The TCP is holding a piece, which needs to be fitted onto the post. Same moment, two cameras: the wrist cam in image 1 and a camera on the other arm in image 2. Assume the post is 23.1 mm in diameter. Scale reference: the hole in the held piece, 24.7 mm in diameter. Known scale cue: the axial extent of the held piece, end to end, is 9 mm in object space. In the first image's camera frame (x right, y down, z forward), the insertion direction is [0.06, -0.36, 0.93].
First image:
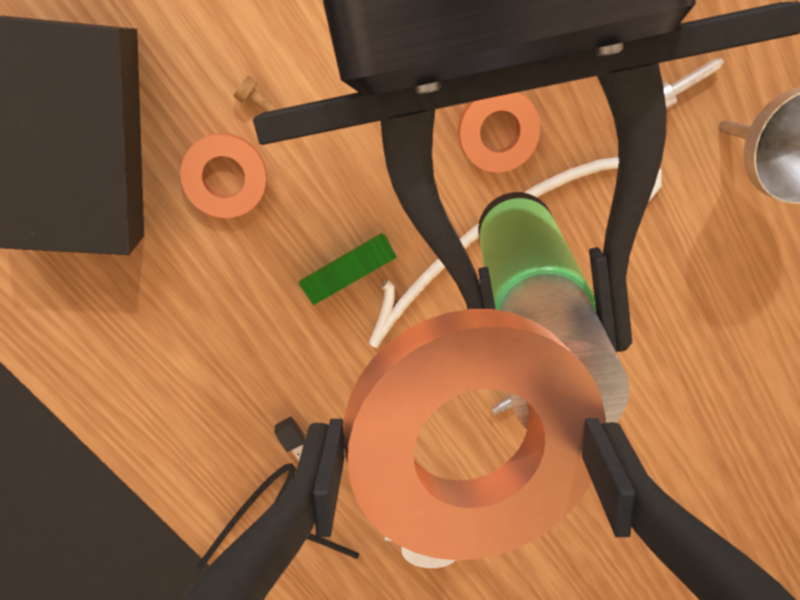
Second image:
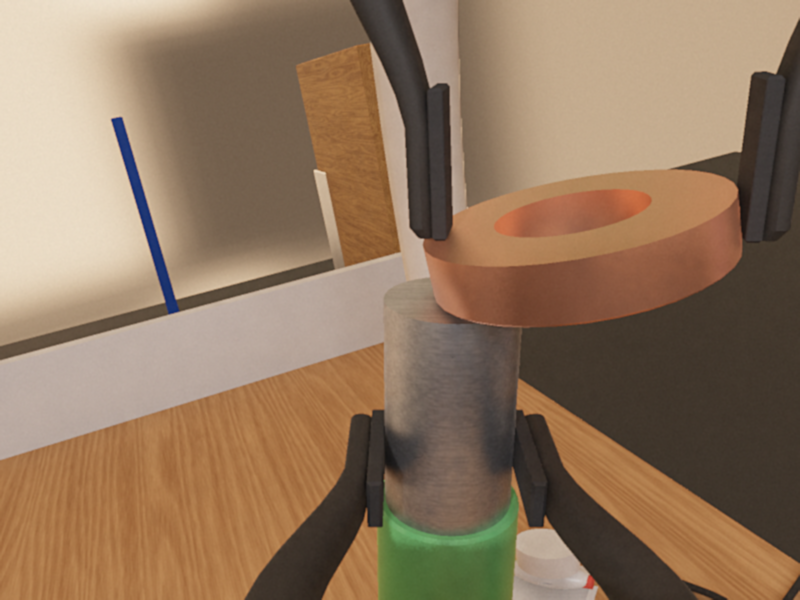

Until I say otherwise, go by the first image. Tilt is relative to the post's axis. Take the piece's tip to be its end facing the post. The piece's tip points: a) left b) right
a

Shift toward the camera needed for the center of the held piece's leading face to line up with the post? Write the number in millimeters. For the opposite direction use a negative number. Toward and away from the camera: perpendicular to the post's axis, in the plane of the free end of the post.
0

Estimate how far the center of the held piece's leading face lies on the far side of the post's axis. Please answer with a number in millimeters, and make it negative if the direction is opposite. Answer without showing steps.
0
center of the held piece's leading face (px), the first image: [467, 425]
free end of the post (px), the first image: [569, 393]
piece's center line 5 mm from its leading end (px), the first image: [474, 438]
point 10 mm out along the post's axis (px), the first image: [578, 420]
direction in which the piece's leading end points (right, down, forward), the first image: [-0.16, -0.33, 0.93]
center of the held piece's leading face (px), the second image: [578, 265]
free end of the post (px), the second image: [452, 298]
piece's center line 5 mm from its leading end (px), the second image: [574, 236]
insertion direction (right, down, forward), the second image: [0.00, 0.94, 0.35]
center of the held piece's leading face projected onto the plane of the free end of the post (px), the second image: [575, 297]
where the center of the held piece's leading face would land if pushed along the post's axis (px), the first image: [466, 410]
